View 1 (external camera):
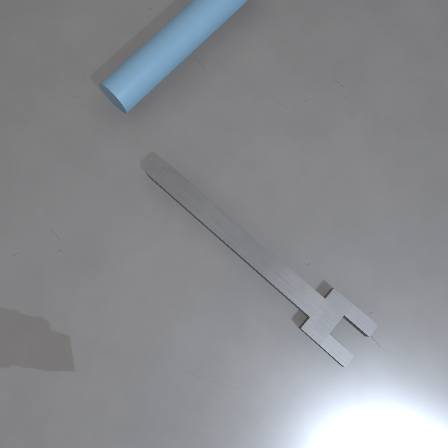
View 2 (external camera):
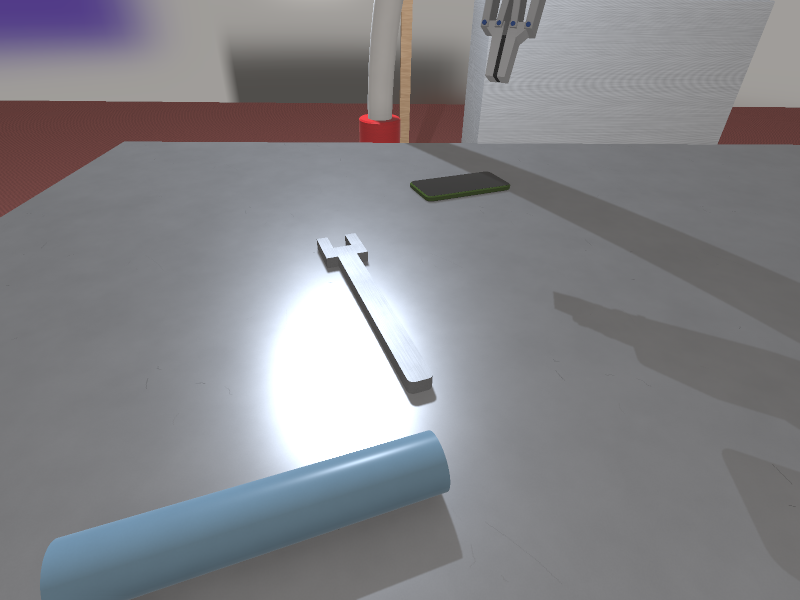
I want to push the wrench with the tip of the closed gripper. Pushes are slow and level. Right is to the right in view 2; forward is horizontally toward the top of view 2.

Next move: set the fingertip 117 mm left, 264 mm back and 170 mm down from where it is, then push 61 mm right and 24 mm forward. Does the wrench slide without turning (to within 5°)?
No
